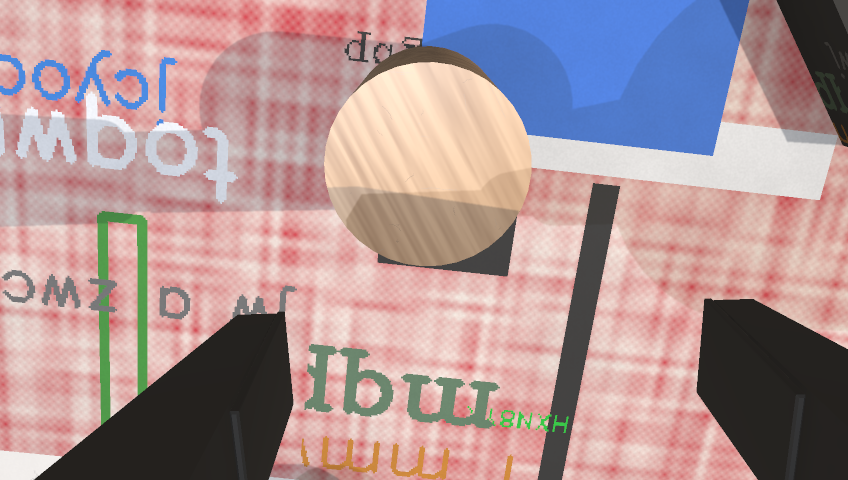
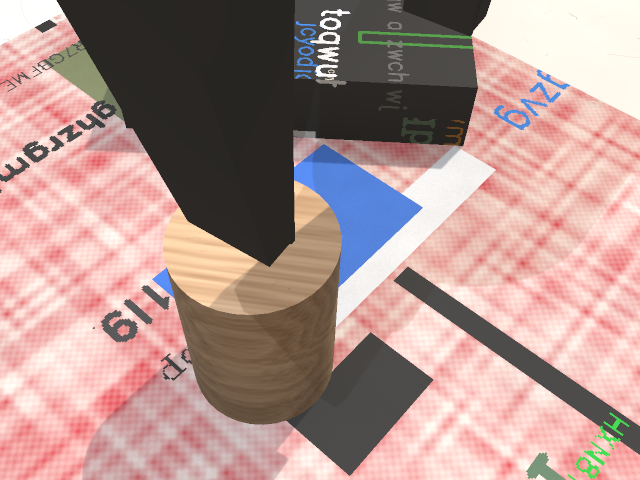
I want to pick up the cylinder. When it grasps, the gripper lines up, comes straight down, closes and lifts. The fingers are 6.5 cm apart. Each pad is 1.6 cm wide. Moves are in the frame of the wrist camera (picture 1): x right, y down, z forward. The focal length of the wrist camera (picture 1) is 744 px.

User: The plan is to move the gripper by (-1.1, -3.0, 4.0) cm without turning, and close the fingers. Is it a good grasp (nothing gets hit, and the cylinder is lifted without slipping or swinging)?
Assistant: Yes

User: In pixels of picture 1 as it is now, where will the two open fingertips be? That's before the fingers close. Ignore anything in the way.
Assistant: (272, 187) and (577, 178)

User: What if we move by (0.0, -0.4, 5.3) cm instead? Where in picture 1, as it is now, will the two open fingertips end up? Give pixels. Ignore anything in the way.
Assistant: (331, 306) and (613, 297)

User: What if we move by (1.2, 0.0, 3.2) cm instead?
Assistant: (377, 333) and (700, 323)

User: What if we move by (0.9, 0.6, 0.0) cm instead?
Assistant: (347, 397) and (758, 385)

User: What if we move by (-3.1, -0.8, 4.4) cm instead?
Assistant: (185, 287) and (484, 278)
